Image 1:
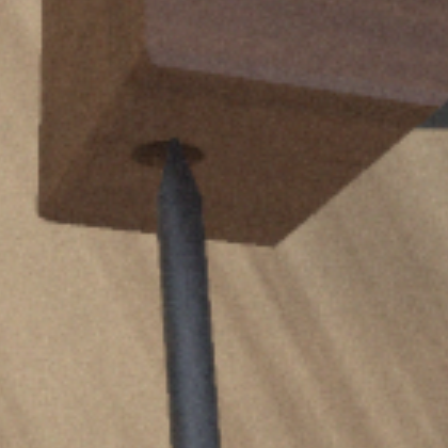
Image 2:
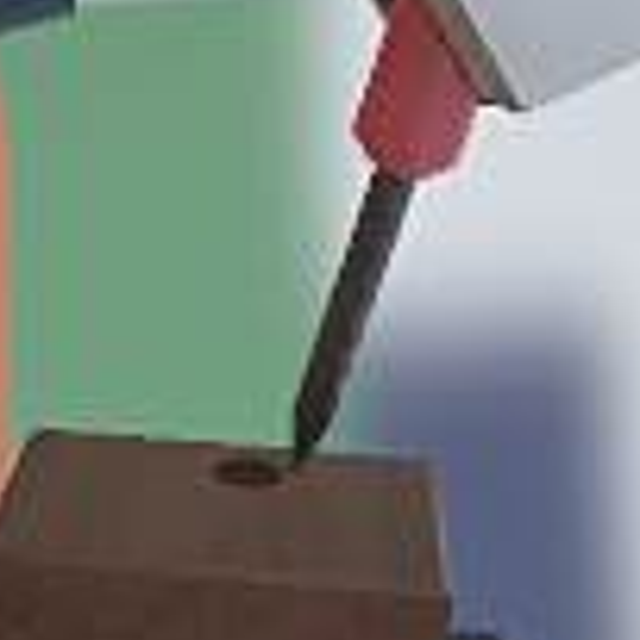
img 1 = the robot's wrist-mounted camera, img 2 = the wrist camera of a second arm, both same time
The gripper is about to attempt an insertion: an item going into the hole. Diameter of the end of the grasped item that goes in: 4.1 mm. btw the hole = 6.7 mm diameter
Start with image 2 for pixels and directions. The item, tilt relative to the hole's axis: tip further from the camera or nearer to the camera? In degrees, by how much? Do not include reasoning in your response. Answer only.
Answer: Further, 1°

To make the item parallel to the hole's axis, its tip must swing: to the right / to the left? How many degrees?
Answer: Right, 12°

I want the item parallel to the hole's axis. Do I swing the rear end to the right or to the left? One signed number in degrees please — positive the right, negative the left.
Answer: -12

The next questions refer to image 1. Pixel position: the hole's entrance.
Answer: (167, 155)

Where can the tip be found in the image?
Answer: (174, 139)

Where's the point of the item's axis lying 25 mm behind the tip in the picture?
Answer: (193, 405)

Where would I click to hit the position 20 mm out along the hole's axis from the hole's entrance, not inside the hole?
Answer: (164, 375)

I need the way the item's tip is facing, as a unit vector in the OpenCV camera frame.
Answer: [-0.07, -0.95, 0.32]

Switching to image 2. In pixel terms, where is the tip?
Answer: (293, 471)

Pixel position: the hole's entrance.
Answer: (247, 472)

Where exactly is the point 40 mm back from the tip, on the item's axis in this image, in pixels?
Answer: (429, 79)

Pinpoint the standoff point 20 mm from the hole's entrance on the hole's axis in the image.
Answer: (262, 275)

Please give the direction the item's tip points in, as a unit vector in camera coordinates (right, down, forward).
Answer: [-0.29, 0.83, 0.48]

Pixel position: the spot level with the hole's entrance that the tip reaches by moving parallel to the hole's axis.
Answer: (292, 473)

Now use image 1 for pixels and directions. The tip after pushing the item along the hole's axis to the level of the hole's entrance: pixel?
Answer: (174, 136)

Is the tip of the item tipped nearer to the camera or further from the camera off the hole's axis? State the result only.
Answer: Further

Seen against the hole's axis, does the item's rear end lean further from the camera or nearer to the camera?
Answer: Nearer
